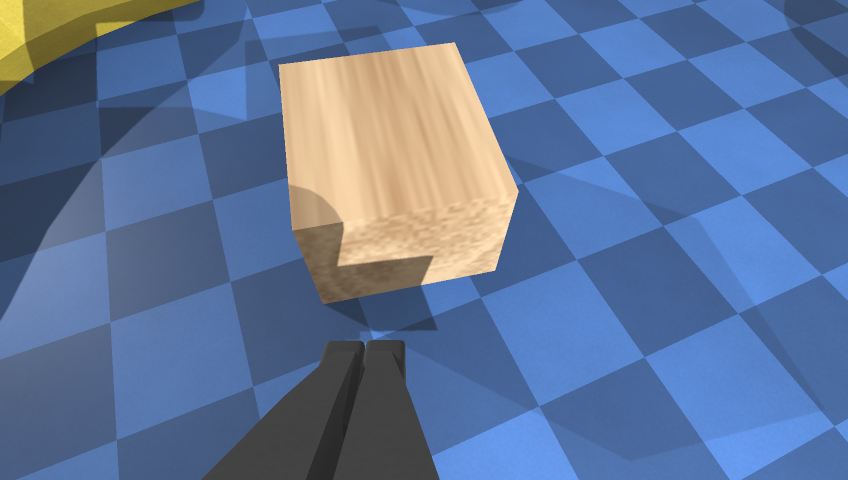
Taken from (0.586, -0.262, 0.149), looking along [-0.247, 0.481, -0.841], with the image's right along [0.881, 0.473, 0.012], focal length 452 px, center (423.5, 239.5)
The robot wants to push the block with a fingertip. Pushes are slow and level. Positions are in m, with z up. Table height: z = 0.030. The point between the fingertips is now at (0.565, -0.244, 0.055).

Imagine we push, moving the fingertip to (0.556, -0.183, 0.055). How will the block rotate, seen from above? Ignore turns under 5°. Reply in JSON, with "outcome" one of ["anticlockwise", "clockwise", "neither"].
{"outcome": "anticlockwise"}

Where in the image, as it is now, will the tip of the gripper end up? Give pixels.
(458, 169)

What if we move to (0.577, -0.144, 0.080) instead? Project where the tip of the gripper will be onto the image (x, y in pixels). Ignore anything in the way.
(602, 35)

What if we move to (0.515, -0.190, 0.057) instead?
(319, 128)

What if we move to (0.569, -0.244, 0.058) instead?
(386, 385)

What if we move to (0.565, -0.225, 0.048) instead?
(412, 317)

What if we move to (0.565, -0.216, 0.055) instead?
(429, 277)
